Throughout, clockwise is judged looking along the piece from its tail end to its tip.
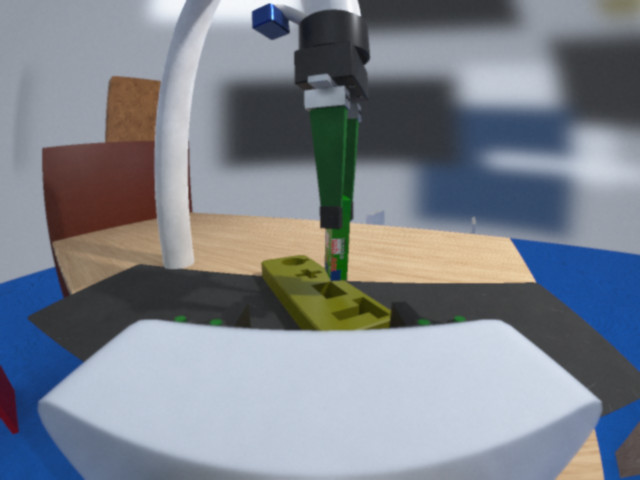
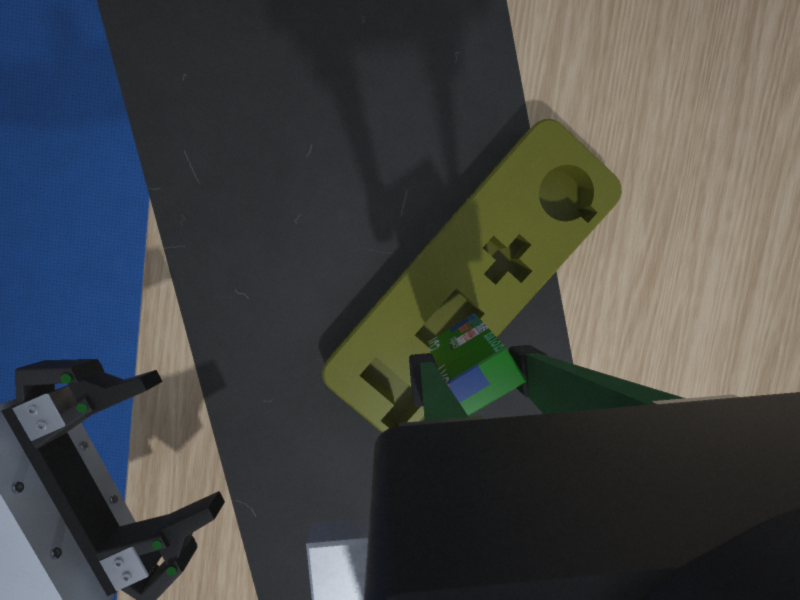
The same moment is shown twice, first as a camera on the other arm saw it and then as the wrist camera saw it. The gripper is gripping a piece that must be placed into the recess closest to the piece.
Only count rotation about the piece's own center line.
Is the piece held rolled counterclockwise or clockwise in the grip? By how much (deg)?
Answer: Counterclockwise, 29°

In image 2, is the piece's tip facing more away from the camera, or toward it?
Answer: Away
